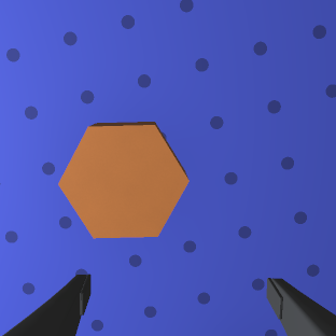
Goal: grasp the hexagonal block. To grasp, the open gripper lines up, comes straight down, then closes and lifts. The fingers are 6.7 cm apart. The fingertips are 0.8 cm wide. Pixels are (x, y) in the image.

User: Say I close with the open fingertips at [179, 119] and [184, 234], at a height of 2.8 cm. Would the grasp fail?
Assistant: Yes.
